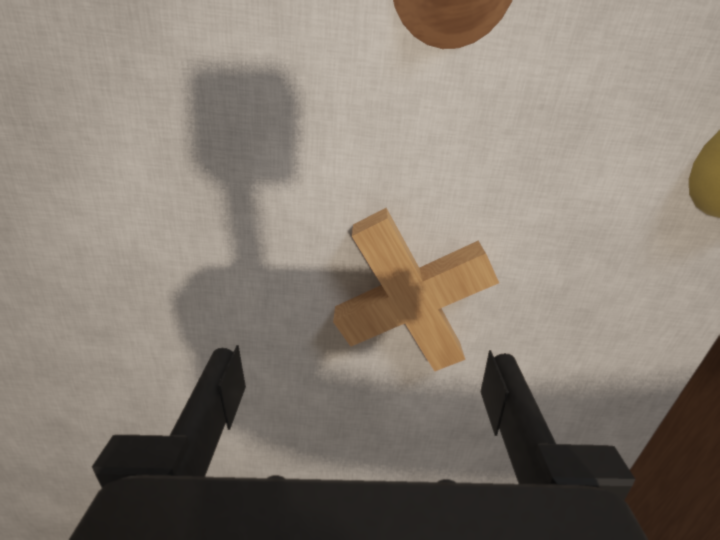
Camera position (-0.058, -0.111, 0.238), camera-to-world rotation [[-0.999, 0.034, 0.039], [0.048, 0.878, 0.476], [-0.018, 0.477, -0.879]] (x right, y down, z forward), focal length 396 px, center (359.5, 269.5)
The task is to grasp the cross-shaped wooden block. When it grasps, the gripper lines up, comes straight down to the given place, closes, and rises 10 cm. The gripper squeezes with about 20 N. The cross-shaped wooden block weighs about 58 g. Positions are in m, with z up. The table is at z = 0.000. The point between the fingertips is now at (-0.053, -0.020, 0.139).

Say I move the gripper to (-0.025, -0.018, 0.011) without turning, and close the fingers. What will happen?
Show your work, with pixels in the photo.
Open fingertips: (255, 228) and (384, 230)
Their height above the table: 0.011 m
Way in: a finger hits the cross-shaped wooden block at (386, 221).
Answer: A finger hits the cross-shaped wooden block on the way in.
